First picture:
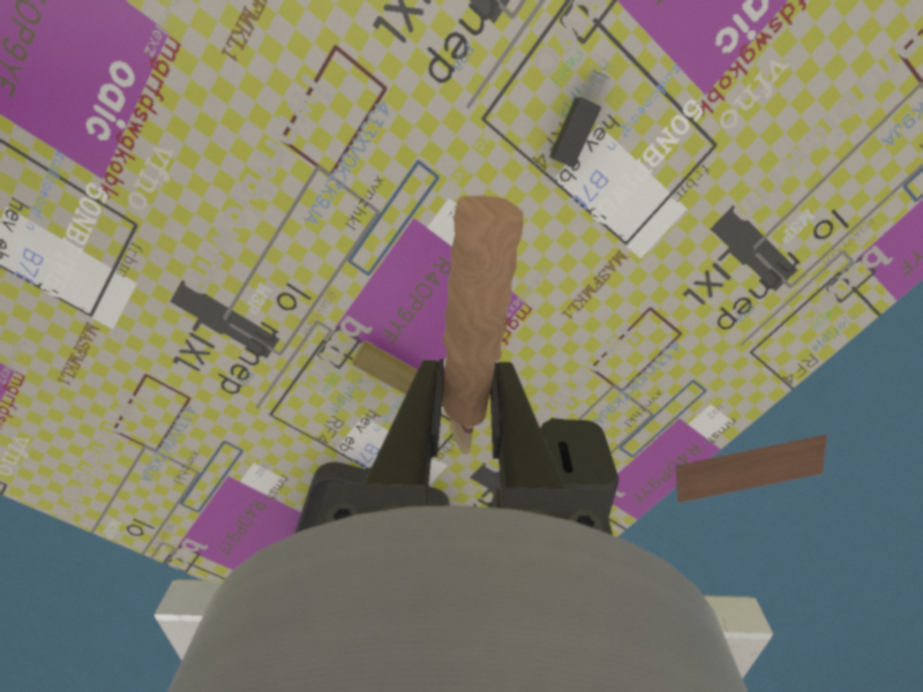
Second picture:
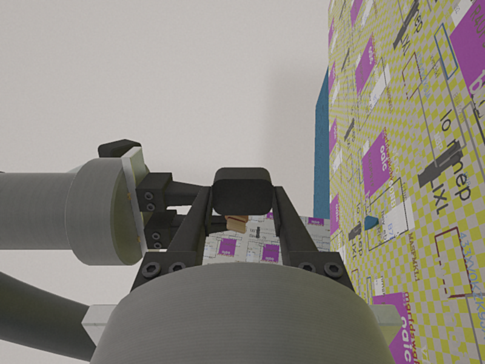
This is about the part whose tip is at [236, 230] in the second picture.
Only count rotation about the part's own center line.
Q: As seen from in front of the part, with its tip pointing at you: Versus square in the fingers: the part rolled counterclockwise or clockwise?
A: clockwise
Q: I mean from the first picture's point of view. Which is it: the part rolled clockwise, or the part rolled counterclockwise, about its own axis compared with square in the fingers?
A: counterclockwise
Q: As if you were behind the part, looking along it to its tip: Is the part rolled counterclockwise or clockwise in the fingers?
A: counterclockwise
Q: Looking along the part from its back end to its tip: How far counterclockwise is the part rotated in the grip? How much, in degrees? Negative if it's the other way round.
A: 21
